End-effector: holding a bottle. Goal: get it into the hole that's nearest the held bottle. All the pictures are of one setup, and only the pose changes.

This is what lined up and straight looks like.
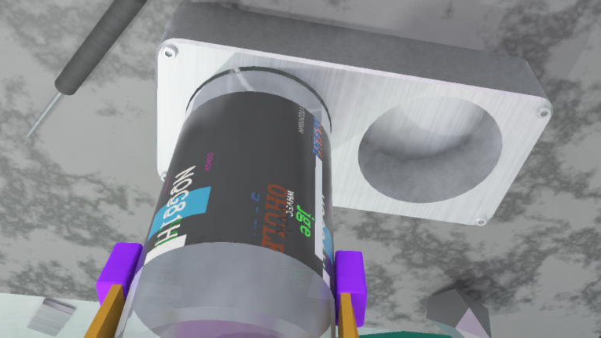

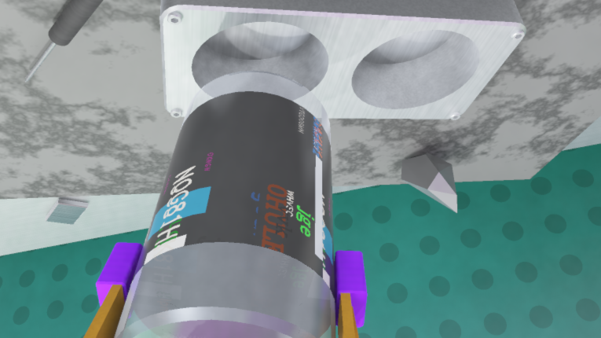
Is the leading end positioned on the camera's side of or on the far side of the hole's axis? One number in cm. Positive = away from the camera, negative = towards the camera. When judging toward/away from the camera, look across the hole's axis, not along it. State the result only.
0.00

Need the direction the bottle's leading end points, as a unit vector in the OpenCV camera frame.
[0.02, -0.63, 0.78]

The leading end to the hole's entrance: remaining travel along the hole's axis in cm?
3.02 cm

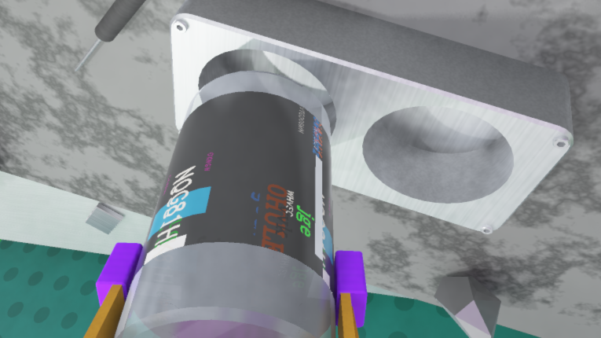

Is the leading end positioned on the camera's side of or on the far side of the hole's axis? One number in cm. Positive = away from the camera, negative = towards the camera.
0.36

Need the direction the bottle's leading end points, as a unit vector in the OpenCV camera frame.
[0.02, -0.63, 0.78]

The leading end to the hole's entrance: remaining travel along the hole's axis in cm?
0.95 cm

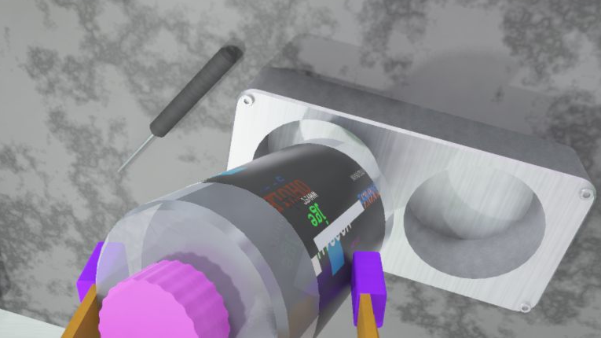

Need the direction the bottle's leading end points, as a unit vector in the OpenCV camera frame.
[0.40, -0.14, 0.91]

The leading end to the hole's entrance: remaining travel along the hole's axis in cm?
1.67 cm

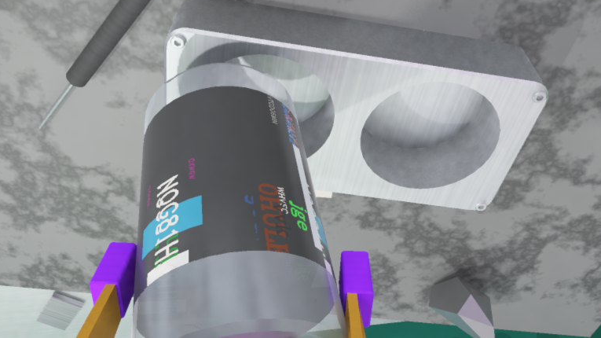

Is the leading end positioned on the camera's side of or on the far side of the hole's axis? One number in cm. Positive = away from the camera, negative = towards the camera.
-0.28

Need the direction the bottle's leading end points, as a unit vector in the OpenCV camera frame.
[-0.17, -0.68, 0.71]

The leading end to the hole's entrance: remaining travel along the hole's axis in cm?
1.08 cm

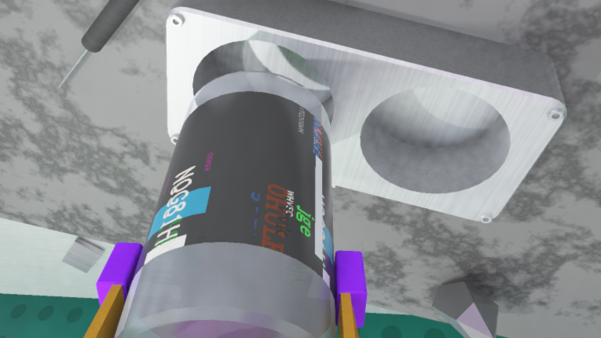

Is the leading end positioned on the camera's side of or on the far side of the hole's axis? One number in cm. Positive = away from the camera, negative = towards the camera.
0.57

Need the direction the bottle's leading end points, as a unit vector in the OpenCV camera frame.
[0.02, -0.63, 0.78]

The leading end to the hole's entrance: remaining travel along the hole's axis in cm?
0.96 cm

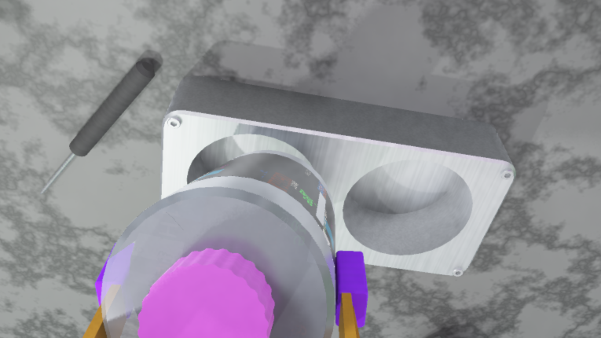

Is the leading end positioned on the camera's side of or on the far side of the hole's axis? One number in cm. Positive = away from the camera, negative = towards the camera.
0.27

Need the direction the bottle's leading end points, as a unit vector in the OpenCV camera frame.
[0.06, -0.05, 1.00]

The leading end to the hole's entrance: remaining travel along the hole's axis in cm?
1.43 cm

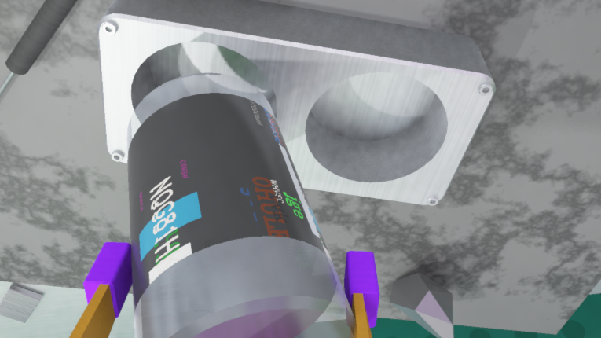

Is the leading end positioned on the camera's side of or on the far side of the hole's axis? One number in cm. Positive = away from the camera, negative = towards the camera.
0.58

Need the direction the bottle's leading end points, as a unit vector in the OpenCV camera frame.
[-0.27, -0.60, 0.75]

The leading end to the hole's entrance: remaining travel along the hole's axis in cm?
0.94 cm
